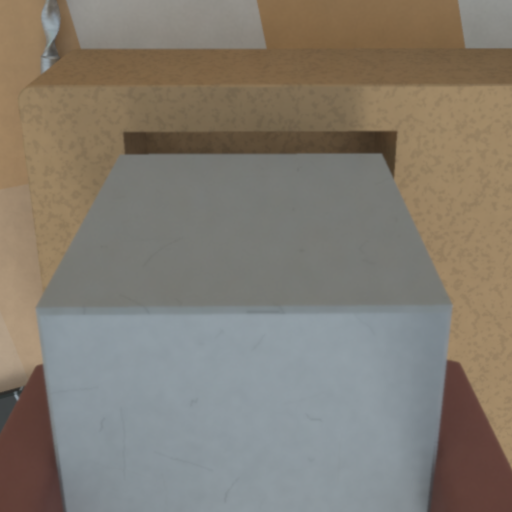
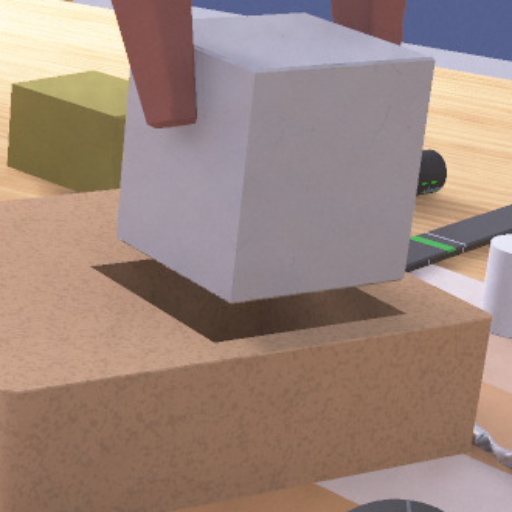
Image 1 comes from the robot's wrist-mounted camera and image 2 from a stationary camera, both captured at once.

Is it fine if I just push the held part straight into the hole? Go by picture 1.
Yes. It's lined up and straight, so guide it straight in.
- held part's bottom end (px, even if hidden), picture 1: (252, 267)
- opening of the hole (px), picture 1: (261, 253)
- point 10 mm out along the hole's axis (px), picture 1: (261, 278)
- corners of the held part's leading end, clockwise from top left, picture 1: (124, 156), (377, 155), (365, 365), (140, 367)
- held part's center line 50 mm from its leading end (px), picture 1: (247, 470)
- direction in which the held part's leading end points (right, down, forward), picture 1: [-0.01, -0.35, 0.94]
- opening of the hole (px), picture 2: (245, 289)
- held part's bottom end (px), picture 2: (257, 259)
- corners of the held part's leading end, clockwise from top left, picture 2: (119, 239), (280, 221), (399, 280), (230, 303)
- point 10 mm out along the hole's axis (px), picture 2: (249, 247)
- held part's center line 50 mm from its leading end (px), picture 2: (281, 40)
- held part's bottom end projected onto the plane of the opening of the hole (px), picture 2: (253, 290)
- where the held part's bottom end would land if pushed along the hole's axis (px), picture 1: (252, 249)
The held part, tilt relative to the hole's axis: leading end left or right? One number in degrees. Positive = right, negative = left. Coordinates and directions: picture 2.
0
